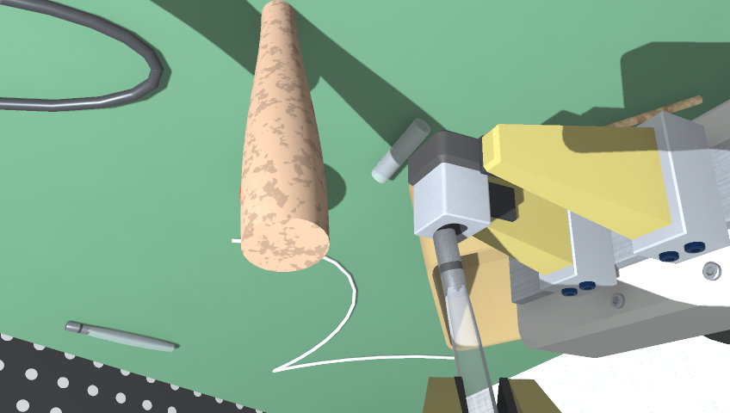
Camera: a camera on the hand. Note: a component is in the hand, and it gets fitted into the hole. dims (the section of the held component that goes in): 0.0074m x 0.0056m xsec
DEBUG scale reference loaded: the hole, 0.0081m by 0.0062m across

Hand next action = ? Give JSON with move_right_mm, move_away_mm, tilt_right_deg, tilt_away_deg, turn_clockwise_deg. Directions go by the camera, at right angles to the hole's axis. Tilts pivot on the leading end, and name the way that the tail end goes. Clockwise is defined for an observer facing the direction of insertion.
{"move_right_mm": 2.2, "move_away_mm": -0.3, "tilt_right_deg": -10, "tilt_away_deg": -5, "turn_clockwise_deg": 26}
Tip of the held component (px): (443, 233)
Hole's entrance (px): (451, 229)
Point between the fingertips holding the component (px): (479, 394)
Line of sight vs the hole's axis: 68°
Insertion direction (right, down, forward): [0.03, -0.91, 0.41]
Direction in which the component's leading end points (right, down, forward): [-0.15, -0.92, 0.35]
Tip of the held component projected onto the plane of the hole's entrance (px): (443, 230)
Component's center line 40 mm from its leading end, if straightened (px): (448, 394)
